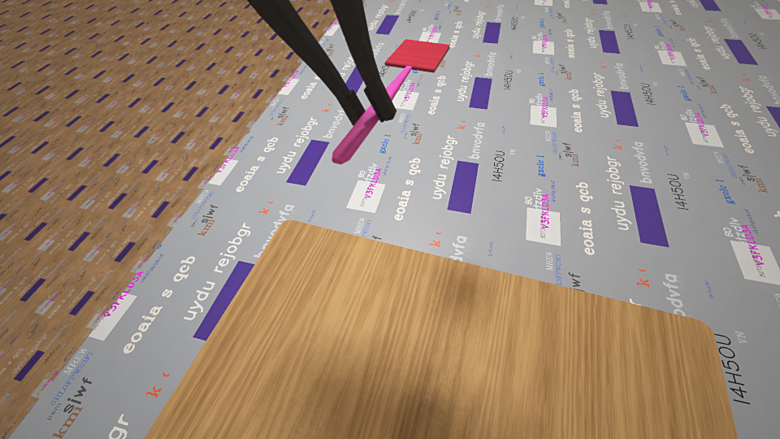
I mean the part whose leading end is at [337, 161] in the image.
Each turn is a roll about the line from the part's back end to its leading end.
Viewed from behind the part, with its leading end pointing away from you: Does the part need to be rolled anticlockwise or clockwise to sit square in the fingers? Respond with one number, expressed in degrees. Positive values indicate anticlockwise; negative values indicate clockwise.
-25
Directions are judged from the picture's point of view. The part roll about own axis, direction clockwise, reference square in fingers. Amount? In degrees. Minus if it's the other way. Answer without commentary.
25
